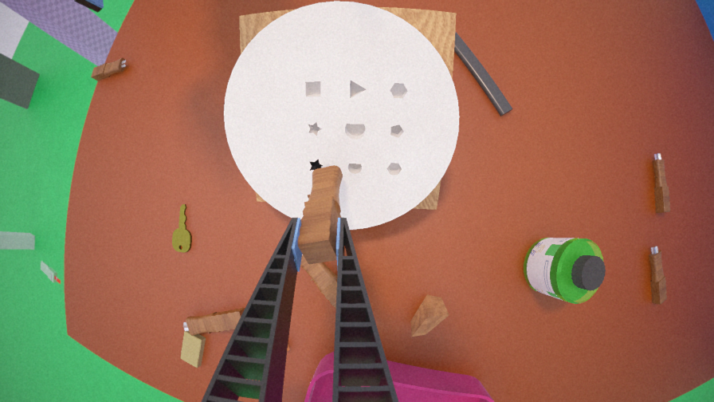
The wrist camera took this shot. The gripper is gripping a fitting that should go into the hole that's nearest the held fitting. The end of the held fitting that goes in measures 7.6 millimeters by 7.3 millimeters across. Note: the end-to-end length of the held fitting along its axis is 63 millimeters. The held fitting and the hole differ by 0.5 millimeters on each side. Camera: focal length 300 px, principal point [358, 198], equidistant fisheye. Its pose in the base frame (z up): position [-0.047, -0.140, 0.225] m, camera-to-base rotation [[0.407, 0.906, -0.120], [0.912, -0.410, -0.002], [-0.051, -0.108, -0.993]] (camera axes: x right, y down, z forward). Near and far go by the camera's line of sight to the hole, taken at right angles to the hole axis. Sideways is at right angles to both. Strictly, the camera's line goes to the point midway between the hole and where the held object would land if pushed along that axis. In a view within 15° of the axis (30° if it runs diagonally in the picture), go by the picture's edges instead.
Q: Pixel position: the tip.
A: [328, 168]
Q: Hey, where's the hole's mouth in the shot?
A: [316, 166]
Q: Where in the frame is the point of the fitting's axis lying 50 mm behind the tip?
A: [320, 229]
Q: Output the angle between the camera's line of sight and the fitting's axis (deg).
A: 33.4°
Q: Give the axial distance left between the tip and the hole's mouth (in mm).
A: 3 mm
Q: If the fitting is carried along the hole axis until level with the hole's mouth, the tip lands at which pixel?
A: [329, 166]
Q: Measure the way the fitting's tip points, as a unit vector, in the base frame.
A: [-0.66, 0.25, -0.71]
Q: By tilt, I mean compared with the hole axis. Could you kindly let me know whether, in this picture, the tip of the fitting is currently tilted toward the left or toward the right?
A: The tip is tilted toward the left.
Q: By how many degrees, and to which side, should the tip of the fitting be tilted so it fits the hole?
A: 8.7° to the right
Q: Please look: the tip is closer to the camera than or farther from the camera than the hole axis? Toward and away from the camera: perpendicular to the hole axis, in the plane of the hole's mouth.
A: Closer
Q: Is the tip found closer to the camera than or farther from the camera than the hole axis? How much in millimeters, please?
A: Closer, 3 mm
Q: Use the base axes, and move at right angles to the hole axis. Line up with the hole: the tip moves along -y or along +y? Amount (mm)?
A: -y, 7 mm
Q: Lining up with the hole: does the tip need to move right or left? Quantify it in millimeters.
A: Left, 7 mm
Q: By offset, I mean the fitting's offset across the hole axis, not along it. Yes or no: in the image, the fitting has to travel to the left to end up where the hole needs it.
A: Yes
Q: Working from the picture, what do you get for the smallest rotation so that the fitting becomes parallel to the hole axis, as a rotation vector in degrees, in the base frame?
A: [-1, -11, -3]
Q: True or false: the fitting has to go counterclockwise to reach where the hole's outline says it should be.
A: False.
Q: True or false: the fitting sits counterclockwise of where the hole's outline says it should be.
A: True.
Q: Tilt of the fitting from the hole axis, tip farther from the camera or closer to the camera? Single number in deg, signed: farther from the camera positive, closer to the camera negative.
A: -7.6
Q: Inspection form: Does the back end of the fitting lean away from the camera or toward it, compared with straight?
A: The back end leans 7.6° away from the camera.
